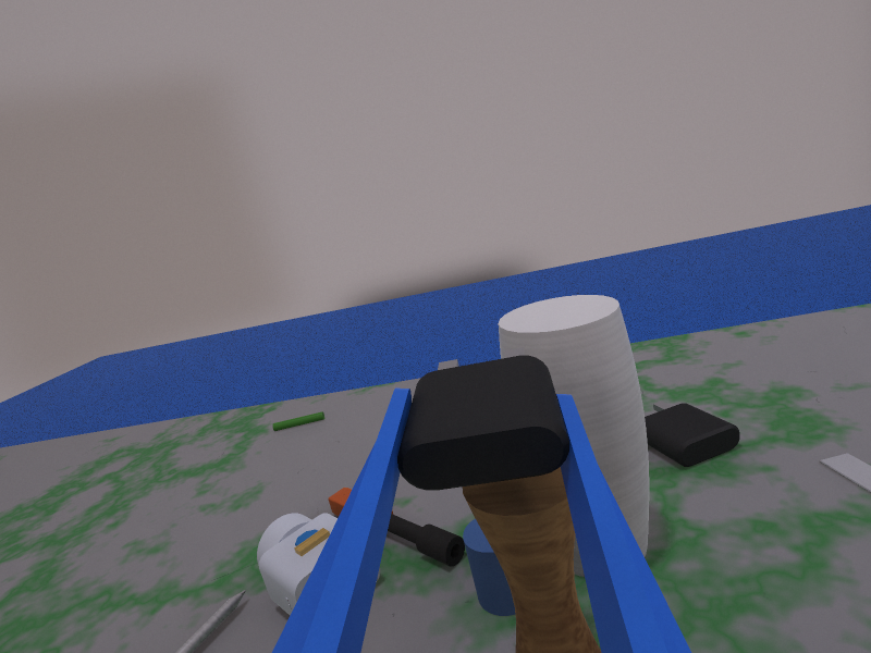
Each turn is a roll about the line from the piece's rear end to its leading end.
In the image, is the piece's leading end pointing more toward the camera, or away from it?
away
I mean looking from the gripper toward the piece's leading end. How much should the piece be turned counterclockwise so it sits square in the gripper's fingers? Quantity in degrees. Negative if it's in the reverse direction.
-13.3
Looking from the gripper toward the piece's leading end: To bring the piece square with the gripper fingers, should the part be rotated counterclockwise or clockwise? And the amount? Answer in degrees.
clockwise, 13.3°
